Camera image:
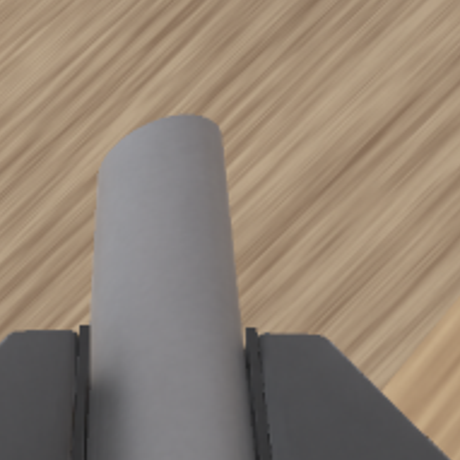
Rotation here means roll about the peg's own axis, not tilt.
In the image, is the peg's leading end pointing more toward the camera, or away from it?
away

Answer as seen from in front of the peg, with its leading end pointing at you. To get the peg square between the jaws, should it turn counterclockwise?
yes
